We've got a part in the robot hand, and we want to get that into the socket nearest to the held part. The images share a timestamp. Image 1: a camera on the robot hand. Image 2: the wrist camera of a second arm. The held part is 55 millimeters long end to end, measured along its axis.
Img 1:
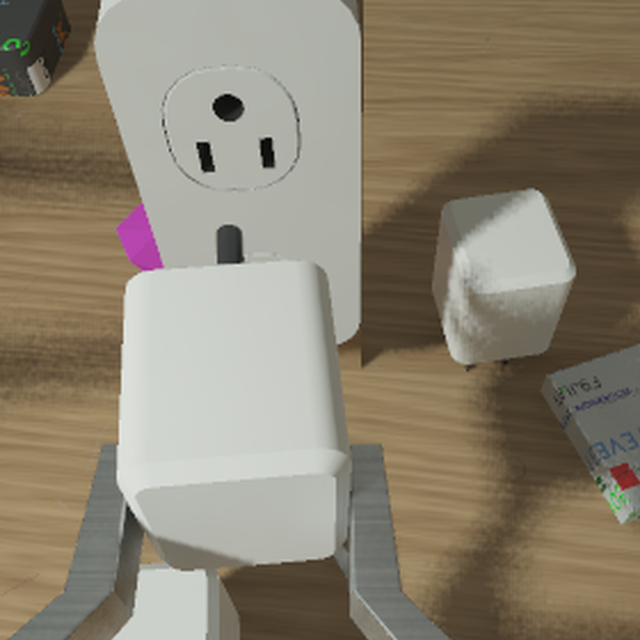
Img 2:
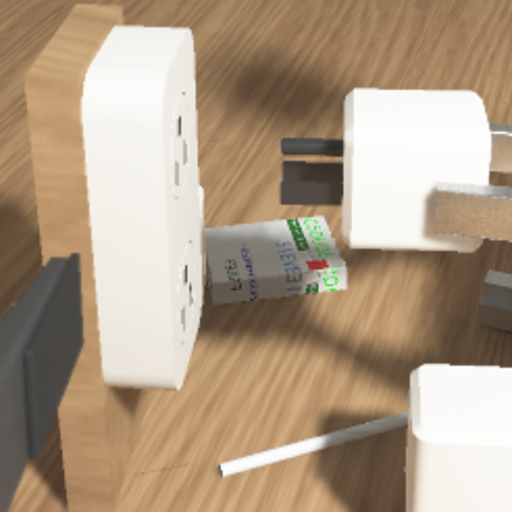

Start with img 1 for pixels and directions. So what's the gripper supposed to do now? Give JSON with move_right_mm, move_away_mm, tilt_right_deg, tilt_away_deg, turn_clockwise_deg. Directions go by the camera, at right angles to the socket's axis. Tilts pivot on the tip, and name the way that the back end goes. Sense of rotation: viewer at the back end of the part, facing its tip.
{"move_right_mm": -0.5, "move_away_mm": -4.5, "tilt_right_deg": -3, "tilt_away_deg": 0, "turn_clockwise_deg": -2}
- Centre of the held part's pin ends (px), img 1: (232, 255)
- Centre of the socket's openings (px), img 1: (232, 134)
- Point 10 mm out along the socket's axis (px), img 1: (232, 169)
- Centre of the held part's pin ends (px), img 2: (281, 165)
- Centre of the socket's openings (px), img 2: (180, 145)
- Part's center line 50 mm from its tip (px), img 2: (464, 170)
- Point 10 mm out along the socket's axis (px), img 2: (216, 147)
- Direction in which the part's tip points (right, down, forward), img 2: [-1.00, -0.02, 0.04]
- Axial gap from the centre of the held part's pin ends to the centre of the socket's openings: 27.9 mm
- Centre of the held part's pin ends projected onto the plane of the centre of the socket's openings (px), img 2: (180, 160)
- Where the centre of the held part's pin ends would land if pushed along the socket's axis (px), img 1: (235, 153)

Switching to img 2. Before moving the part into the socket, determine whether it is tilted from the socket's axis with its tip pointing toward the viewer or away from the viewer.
Toward

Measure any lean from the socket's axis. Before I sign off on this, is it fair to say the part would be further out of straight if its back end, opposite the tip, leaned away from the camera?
Yes

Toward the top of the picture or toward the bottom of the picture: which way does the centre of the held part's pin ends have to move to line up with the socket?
Up
